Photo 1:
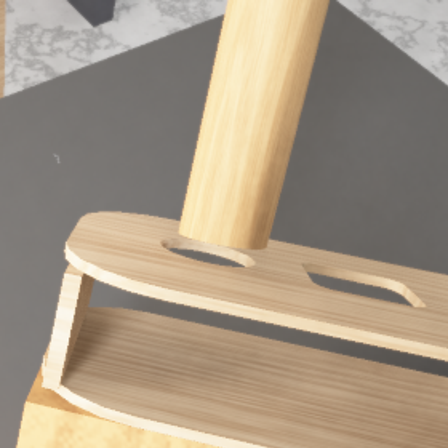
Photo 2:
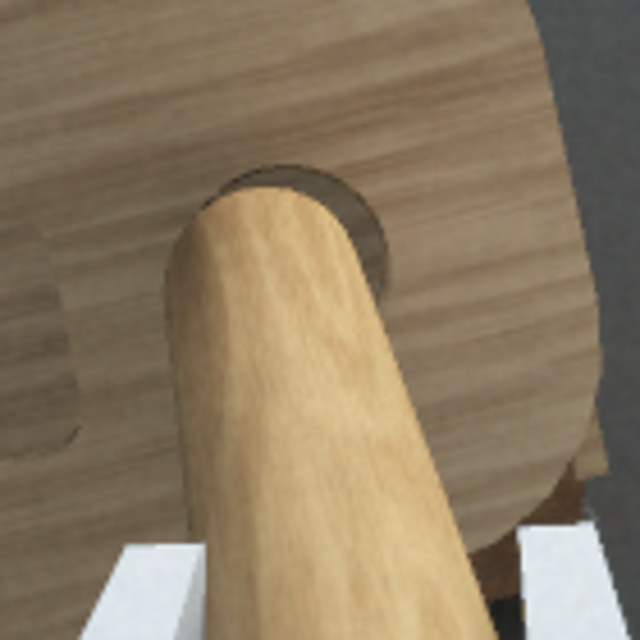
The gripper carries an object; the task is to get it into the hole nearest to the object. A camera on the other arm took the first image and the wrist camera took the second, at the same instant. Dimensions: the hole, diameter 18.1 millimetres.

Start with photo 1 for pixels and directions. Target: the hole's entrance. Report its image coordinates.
(207, 252)
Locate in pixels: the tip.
(222, 239)
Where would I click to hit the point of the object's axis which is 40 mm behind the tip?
(273, 20)
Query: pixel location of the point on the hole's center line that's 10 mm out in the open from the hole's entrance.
(220, 202)
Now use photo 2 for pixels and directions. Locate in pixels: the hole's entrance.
(284, 273)
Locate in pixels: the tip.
(261, 286)
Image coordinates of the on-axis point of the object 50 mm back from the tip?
(326, 560)
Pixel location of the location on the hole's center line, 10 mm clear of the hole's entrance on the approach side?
(289, 309)
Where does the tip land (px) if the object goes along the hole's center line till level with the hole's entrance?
(260, 275)
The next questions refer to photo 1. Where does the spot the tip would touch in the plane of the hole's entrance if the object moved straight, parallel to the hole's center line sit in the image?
(217, 254)
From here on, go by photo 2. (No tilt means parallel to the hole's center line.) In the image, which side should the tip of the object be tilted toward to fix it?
Right
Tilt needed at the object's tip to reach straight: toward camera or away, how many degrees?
Away, 3°
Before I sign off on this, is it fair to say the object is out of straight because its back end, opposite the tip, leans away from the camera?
Yes
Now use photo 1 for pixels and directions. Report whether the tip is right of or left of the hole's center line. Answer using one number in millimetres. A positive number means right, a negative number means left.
2.1
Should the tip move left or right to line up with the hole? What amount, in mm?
left, 2.1 mm
